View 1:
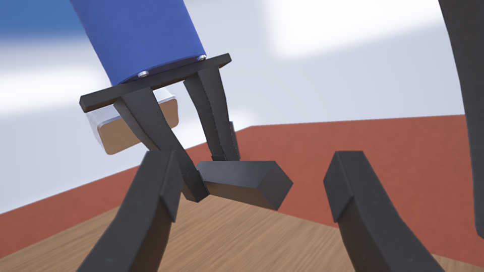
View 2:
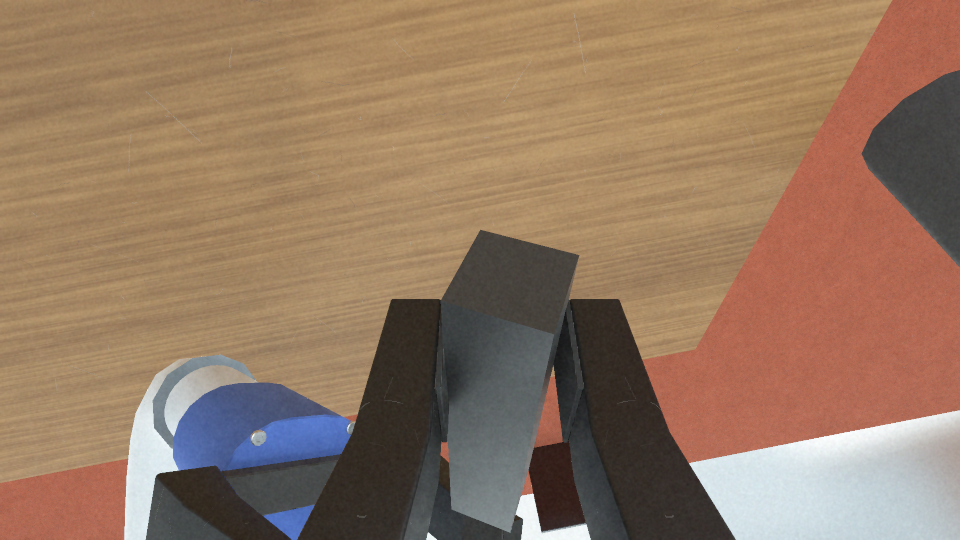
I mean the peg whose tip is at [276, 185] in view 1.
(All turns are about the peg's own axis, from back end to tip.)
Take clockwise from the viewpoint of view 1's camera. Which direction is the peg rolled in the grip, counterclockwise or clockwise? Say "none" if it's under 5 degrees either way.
Counterclockwise
